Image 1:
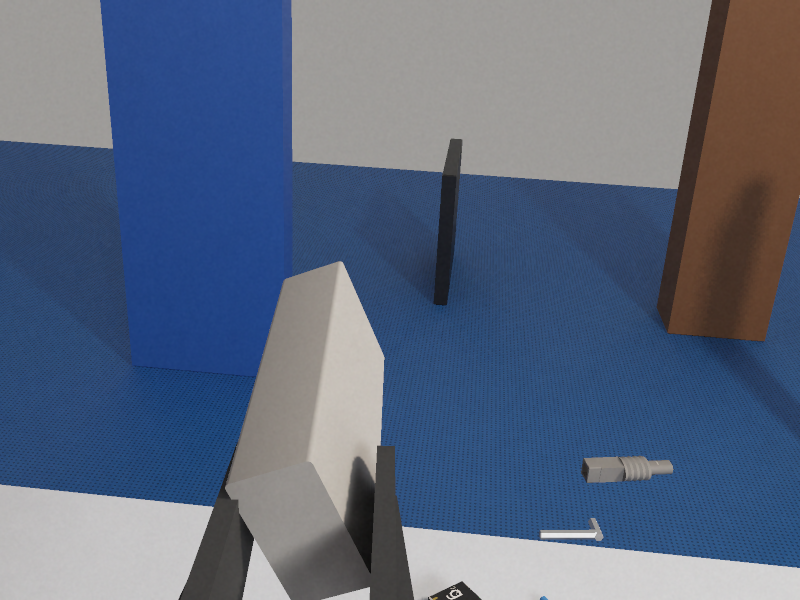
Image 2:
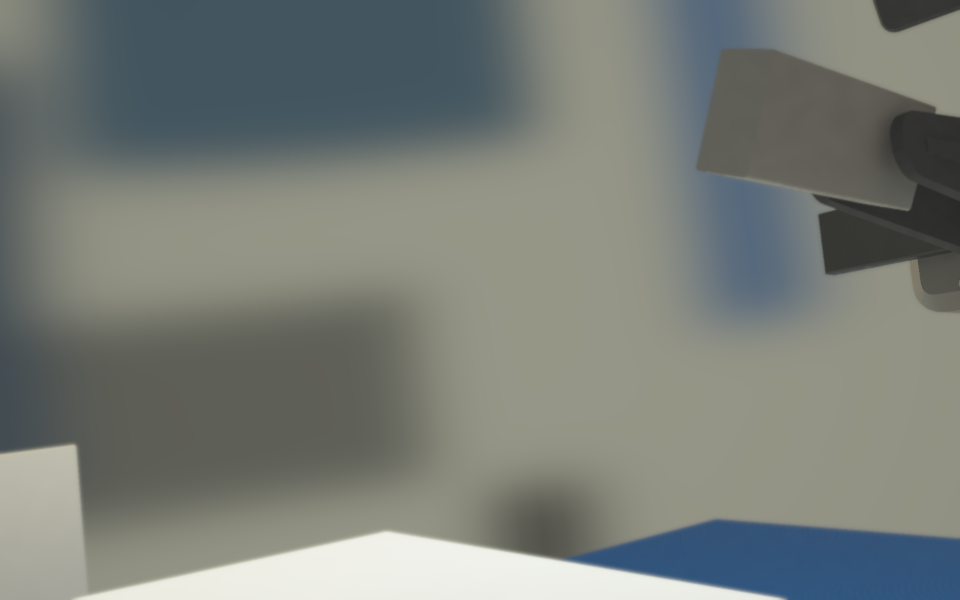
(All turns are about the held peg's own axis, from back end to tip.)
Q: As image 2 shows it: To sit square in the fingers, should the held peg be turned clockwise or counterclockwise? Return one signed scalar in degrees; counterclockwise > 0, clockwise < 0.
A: 23

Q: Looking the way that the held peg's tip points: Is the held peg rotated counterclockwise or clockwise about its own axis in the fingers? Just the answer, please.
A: counterclockwise

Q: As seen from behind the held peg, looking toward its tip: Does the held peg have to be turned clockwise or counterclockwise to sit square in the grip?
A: clockwise

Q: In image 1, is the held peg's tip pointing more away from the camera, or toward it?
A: away

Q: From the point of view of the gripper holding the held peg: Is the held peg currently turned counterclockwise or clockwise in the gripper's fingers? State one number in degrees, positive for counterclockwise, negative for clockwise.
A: 23
